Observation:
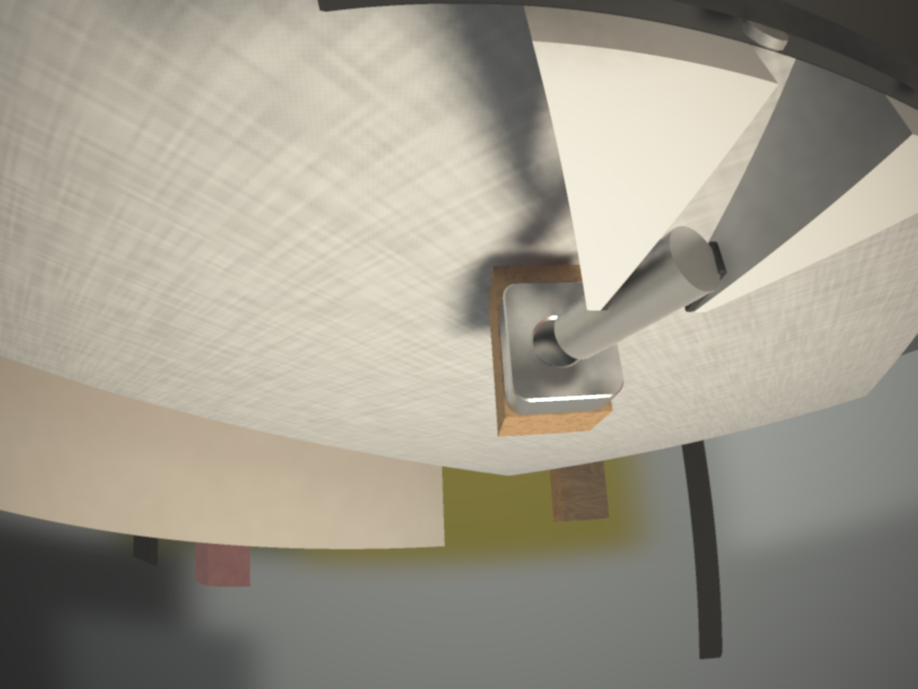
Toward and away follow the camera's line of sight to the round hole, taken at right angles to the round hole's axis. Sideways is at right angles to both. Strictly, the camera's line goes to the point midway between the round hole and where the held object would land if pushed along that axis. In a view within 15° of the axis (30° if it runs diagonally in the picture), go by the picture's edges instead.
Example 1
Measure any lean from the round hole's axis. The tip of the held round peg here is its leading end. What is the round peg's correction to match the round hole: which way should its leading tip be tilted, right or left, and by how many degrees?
Right, 18 degrees
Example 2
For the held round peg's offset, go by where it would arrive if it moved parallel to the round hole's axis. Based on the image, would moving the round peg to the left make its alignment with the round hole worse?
No
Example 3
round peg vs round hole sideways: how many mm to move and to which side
4.0 mm, left
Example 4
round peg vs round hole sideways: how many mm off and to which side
4.0 mm, right
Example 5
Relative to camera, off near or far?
Near
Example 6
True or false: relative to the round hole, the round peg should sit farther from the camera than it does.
True
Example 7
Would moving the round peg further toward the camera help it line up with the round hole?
No
